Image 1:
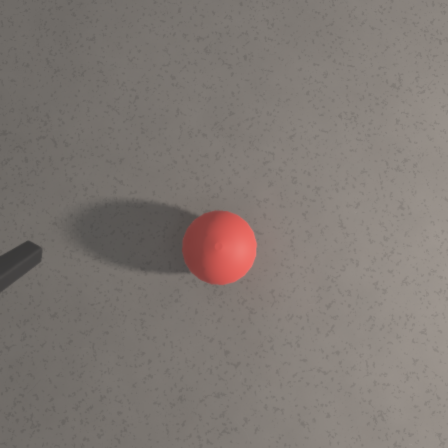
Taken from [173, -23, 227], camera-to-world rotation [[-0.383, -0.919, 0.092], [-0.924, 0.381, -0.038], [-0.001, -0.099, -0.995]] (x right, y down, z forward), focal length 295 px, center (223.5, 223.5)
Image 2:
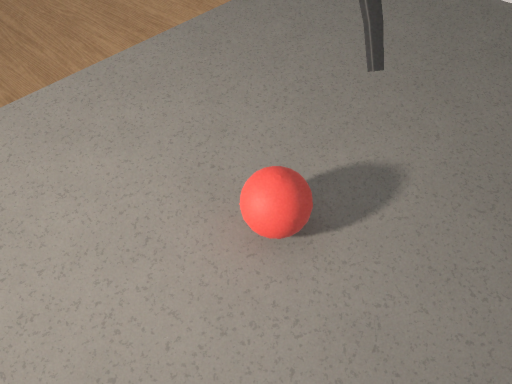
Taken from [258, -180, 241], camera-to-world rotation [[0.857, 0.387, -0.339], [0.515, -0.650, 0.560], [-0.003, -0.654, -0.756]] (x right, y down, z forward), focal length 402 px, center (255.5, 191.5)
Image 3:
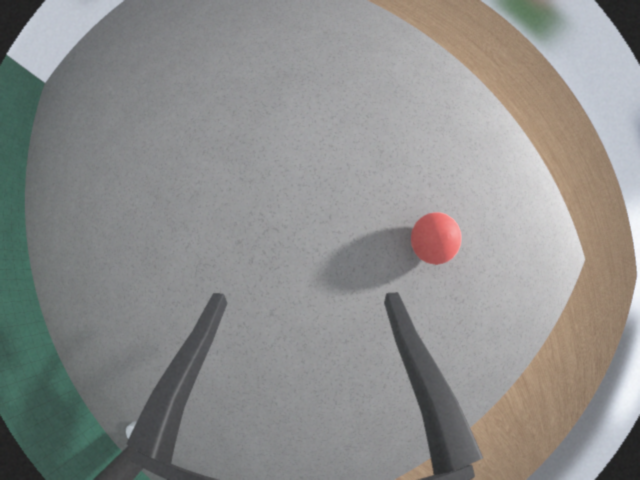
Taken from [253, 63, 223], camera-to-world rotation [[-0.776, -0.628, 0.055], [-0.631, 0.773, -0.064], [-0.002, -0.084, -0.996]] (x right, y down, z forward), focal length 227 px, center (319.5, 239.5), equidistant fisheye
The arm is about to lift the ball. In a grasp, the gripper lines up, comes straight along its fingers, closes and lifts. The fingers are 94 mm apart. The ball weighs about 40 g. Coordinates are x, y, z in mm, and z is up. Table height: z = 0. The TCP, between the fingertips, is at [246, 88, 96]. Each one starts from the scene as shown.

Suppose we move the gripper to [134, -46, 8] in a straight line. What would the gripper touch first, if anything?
The ball

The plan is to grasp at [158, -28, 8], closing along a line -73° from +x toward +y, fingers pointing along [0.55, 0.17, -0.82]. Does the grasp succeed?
No.

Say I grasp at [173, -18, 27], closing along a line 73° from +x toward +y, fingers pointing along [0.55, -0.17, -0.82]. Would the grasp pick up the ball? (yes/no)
yes

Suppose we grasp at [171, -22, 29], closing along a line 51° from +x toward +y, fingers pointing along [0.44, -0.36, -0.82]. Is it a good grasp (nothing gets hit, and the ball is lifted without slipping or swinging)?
Yes.

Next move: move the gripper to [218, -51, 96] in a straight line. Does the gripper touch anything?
No.

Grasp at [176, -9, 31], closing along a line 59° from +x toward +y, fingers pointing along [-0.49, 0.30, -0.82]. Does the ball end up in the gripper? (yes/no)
yes

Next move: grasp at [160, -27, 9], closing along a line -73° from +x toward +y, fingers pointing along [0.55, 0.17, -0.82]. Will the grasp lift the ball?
No.

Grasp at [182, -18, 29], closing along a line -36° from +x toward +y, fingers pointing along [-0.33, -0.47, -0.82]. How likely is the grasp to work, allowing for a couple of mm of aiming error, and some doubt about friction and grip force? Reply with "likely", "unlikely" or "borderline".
likely

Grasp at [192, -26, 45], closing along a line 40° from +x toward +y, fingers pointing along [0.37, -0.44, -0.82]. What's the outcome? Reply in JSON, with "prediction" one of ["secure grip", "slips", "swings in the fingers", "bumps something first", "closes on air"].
{"prediction": "slips"}

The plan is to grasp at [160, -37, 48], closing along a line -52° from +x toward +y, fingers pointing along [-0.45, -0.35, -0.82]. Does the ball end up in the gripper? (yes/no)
no

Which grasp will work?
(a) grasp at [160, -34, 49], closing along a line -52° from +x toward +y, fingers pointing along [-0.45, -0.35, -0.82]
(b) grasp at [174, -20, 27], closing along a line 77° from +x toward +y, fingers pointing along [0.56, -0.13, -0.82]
(b)

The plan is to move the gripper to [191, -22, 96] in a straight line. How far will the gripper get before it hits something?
All the way

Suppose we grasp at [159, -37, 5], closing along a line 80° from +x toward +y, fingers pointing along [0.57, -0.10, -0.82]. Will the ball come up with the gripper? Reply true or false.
false

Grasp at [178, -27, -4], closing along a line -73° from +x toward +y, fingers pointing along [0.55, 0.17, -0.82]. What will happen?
A finger hits the table on the way in.
